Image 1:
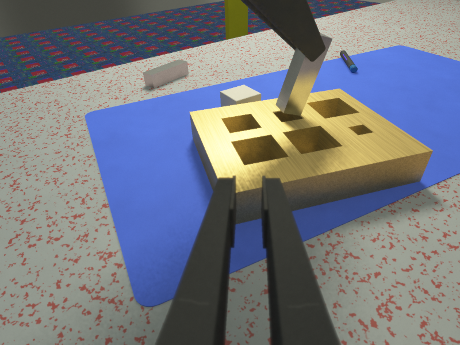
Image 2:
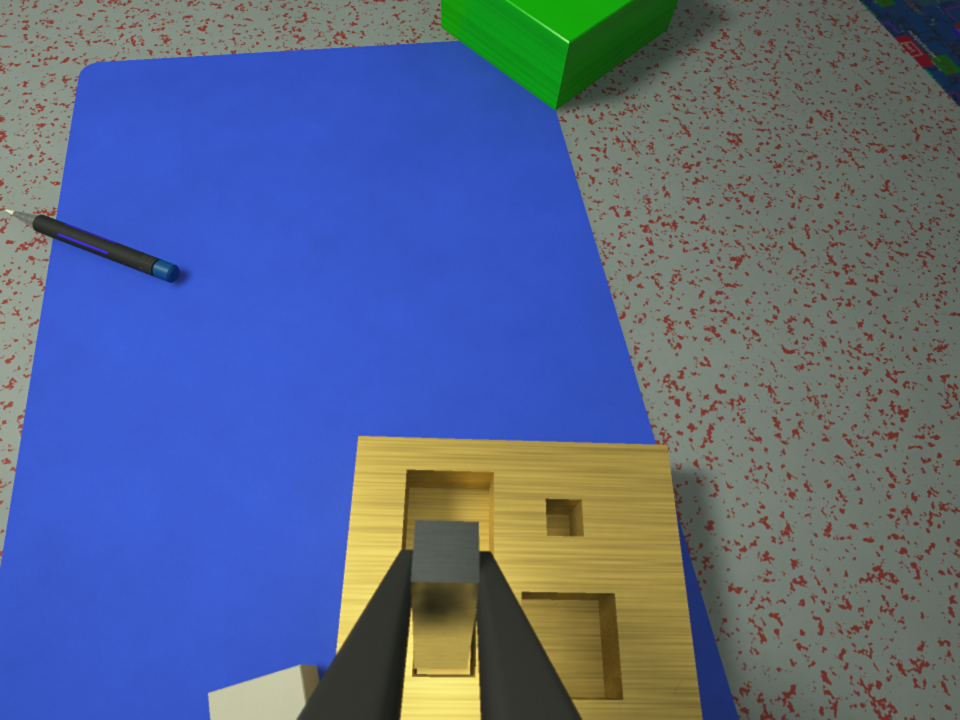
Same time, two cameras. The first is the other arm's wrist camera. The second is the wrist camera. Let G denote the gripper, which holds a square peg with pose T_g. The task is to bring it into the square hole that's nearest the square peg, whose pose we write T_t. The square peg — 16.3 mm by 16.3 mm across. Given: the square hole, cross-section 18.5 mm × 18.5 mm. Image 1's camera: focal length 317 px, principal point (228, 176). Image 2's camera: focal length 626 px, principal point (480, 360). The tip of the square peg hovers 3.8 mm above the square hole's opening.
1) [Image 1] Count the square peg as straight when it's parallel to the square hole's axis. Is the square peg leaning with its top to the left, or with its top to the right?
Top to the right
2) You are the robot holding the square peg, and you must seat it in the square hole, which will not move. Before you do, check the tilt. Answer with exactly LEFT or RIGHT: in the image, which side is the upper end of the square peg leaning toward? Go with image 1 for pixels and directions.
RIGHT
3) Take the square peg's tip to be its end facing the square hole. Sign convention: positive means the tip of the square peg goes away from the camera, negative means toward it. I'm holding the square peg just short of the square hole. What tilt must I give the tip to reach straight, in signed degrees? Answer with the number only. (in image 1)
8
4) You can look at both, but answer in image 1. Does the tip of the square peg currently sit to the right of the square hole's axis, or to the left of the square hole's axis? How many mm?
0.4 mm left
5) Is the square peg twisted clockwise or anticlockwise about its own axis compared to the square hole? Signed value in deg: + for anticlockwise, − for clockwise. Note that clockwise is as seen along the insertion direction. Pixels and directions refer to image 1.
0
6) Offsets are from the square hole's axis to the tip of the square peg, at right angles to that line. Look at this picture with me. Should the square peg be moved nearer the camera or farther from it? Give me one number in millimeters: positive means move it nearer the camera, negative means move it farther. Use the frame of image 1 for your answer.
+1.0 mm
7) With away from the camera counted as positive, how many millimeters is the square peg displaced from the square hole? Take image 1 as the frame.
1.0 mm
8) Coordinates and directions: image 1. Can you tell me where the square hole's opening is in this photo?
(288, 115)
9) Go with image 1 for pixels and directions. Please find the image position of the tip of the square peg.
(287, 110)
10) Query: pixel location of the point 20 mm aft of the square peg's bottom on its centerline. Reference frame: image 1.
(297, 86)
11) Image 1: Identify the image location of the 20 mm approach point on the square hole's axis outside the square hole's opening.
(289, 91)
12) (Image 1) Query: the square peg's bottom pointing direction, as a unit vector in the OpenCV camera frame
[-0.26, 0.81, 0.52]
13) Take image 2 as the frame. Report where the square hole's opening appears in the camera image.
(444, 642)
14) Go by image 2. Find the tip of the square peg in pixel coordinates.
(441, 641)
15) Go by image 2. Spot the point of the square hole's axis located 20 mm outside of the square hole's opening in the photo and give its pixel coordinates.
(445, 639)
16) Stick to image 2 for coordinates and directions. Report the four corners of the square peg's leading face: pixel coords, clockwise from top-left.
(417, 615), (467, 615), (467, 669), (413, 668)
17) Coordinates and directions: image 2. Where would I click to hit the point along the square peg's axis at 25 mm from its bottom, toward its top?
(443, 608)
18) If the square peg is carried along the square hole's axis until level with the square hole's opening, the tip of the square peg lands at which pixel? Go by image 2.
(441, 641)
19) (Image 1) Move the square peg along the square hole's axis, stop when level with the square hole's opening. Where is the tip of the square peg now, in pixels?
(287, 114)
